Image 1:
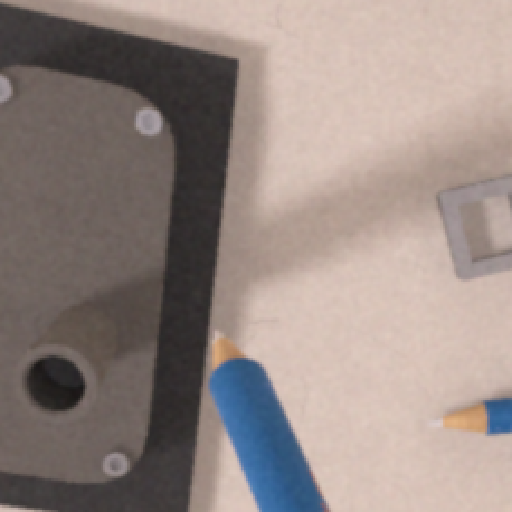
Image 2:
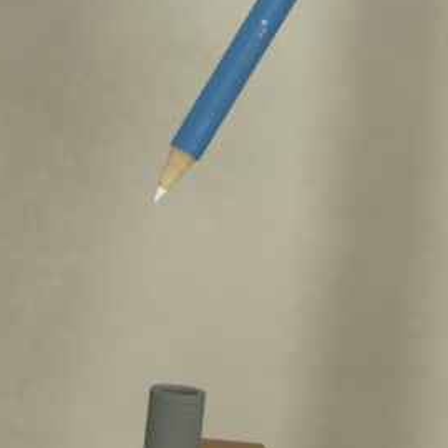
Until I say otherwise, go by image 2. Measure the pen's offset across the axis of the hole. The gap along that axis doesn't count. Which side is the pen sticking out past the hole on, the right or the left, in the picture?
left
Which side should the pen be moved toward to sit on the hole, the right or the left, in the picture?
right
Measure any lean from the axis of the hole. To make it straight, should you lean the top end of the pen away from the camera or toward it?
toward
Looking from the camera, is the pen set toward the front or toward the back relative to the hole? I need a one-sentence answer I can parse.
It is set toward the back.
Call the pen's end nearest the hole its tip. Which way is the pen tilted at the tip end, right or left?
Left
